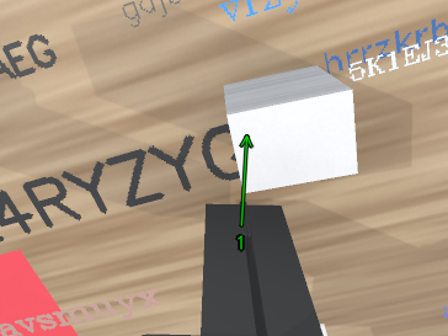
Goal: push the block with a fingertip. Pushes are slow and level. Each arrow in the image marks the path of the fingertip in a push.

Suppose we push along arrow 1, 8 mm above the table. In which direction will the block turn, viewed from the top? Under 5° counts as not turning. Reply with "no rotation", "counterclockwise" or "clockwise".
clockwise
